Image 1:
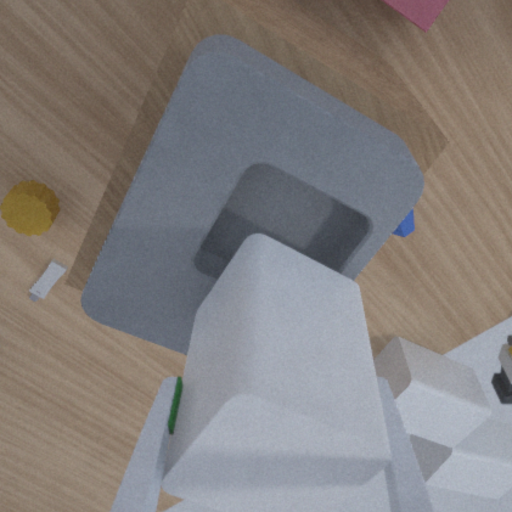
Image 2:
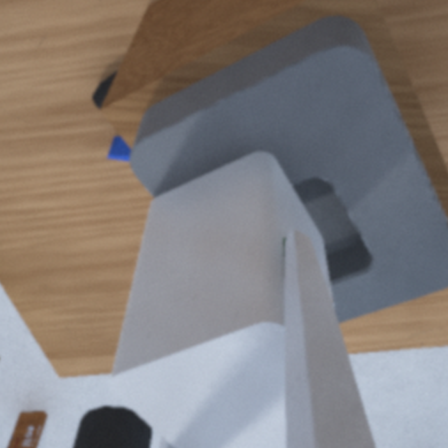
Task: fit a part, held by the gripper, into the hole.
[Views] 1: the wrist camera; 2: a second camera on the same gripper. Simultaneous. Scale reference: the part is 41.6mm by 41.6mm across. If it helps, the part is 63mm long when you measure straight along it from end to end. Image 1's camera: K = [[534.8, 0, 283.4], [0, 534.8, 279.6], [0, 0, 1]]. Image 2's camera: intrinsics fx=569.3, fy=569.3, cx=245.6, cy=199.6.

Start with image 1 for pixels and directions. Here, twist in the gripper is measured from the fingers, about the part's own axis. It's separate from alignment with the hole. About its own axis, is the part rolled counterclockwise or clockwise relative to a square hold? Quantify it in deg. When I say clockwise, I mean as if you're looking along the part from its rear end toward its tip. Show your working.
Across its tip, its midline runs from [219, 276] to [328, 329]
Square in the fingers, that would run from [212, 303] to [340, 303]
So it's rolled about 32° clockwise
So: 32° clockwise

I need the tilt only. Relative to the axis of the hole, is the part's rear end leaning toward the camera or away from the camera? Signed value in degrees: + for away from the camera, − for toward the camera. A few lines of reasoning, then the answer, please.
Tip at [276, 303]
50 mm back along its center line: [274, 428]
If it were straight, that would be at [283, 428]
The difference has a component of 0.8 px toward the camera
At about 2.54 px/mm, that's 0.8 / 2.54 = 0.3 mm
Its rear end leans asin(0.3 / 50) = 0° that way
So: 0

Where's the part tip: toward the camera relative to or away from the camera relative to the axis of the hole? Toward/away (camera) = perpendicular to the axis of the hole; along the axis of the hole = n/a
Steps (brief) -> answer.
Image 1: tip at [276, 303], hole at [280, 246]
Image 2: tip at [238, 225], hole at [291, 247]
Let g be the gap along the axis, d the offset away from image 1's camera, and s the offset to the right in image 1
s ≈ -2.5 mm
In image 1 it looks 18.5 mm out along the axis: 0.54 g + 0.84 d + 0.01 s = 18.5
In image 2 it looks -7.6 mm out along the axis: 0.68 g - 0.39 d + 0.62 s = -7.6
Solving: g = 2.7 mm, d = 20.3 mm
So: Away

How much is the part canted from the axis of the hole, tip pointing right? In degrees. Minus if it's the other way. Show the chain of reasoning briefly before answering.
Tip at [276, 303]
50 mm back along its center line: [274, 428]
If it were straight, that would be at [283, 428]
The difference has a component of 9.0 px left
At about 3.98 px/mm, that's 9.0 / 3.98 = 2.3 mm
Its rear end leans asin(2.3 / 50) = 3° that way, so its tip points right
So: 3

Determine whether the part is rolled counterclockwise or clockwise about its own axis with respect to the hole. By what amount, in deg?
1° clockwise

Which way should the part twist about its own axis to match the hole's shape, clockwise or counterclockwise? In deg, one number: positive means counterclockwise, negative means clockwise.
1

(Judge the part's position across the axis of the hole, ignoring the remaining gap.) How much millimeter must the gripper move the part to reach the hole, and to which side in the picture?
2.5 mm to the right

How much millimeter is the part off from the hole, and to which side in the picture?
2.5 mm to the left
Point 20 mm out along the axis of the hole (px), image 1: [283, 285]
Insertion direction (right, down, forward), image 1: [-0.05, -0.59, 0.80]
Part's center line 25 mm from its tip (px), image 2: [237, 282]
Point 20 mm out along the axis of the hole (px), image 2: [293, 293]
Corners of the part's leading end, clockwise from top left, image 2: [143, 202], [267, 145], [327, 246], [213, 290]
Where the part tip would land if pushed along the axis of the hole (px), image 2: [238, 219]
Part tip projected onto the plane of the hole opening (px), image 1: [276, 298]

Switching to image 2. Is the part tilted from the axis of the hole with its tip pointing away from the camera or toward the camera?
Away
